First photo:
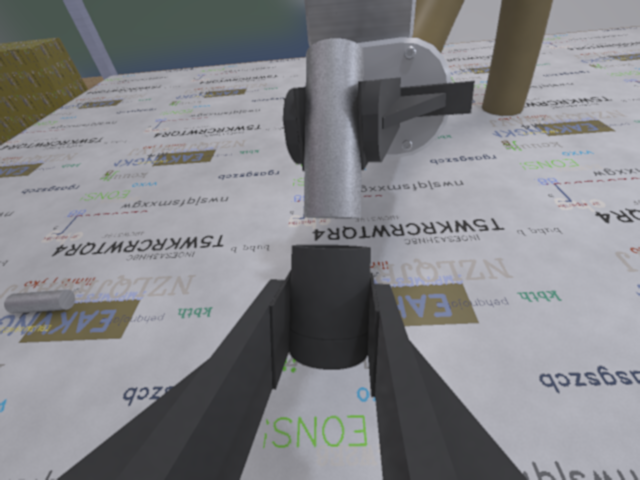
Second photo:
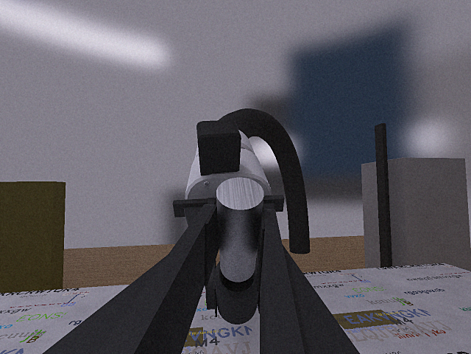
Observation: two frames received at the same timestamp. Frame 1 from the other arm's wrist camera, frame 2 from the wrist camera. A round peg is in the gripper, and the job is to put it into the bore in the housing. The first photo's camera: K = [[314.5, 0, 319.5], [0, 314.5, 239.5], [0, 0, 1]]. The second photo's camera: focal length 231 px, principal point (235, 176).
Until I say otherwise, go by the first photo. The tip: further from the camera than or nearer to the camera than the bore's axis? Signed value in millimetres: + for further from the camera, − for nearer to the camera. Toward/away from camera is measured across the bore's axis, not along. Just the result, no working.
+0.1
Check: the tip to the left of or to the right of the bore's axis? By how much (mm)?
0.0 mm
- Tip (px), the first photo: (332, 217)
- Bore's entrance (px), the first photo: (331, 246)
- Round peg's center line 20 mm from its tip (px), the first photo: (333, 144)
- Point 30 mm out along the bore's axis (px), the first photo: (334, 136)
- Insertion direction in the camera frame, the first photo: [-0.03, 1.00, 0.04]
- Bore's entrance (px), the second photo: (237, 274)
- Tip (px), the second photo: (237, 264)
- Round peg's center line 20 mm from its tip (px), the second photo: (238, 237)
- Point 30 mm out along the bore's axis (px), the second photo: (238, 233)
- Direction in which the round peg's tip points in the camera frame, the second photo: [-0.01, 0.78, 0.62]
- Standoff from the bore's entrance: 7.9 mm
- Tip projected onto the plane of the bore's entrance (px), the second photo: (237, 274)
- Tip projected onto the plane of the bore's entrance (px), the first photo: (331, 246)
